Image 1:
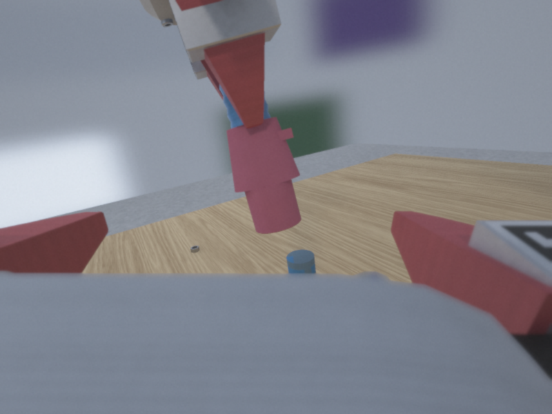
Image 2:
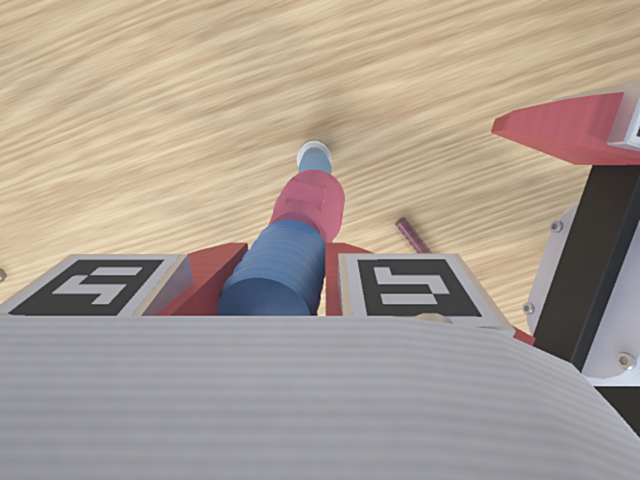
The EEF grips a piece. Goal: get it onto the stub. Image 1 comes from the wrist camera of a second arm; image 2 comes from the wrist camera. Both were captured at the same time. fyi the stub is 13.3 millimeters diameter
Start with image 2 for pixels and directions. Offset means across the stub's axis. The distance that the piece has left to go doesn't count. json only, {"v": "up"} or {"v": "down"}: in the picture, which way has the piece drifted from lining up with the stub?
{"v": "down"}
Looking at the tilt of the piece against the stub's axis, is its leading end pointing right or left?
right
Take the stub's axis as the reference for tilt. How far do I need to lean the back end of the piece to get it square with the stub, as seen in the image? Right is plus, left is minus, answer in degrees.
8°
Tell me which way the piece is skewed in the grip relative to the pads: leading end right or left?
right
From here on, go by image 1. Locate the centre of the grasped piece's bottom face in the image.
(278, 224)
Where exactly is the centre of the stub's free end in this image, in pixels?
(300, 256)
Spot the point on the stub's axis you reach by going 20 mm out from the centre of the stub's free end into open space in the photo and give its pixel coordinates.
(295, 217)
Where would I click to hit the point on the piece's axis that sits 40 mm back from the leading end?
(254, 136)
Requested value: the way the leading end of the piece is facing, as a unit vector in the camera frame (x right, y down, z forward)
[0.25, 0.94, 0.21]
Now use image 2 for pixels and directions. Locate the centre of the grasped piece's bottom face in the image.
(315, 198)
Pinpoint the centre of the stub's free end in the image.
(315, 170)
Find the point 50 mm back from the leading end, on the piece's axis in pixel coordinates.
(287, 264)
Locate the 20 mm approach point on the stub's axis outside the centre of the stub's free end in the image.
(315, 176)
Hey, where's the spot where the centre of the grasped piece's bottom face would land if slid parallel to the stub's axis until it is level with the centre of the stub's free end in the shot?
(314, 190)
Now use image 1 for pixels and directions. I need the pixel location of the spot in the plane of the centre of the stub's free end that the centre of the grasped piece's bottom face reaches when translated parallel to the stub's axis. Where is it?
(283, 259)
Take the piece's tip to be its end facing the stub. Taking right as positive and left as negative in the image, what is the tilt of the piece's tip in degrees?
7°
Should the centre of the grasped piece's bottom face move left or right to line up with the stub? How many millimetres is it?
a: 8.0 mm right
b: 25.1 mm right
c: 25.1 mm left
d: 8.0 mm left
a
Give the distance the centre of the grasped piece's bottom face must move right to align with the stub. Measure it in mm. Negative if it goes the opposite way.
8.0
